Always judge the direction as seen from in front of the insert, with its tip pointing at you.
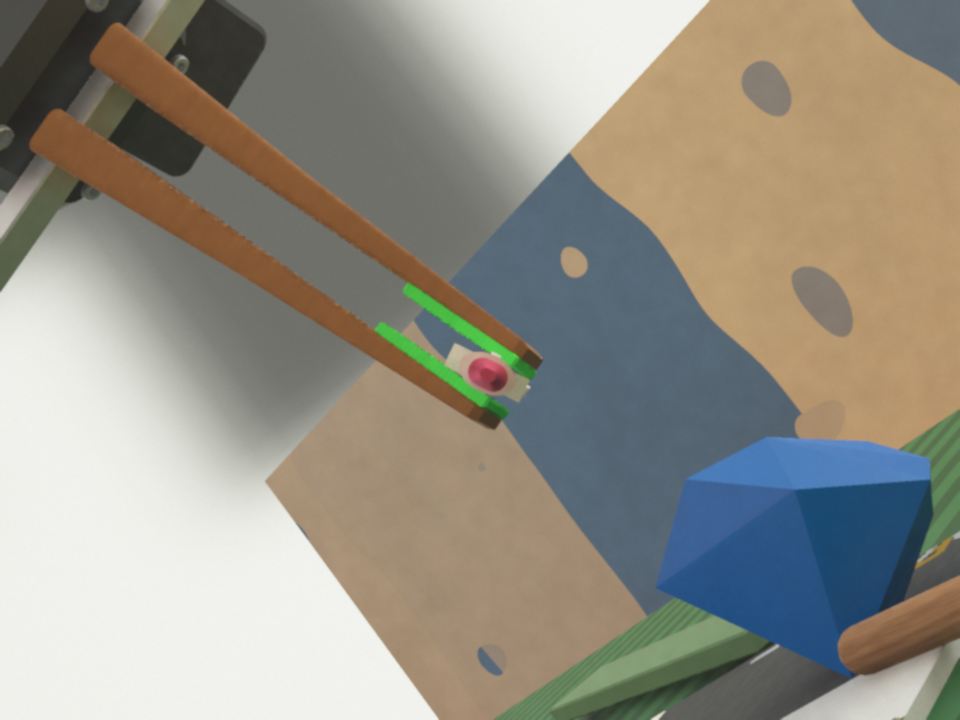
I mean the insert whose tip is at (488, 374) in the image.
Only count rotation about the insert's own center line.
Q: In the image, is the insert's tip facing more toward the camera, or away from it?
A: Toward
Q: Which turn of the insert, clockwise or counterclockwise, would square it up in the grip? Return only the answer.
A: Clockwise
